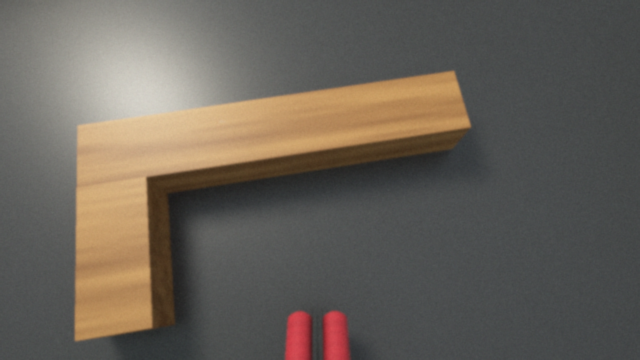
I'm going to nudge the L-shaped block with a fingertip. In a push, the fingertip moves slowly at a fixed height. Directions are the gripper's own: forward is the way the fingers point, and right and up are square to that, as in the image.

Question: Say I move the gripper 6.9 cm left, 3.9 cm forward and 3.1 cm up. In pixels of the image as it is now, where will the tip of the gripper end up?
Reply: (87, 145)

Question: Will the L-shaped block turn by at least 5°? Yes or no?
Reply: Yes
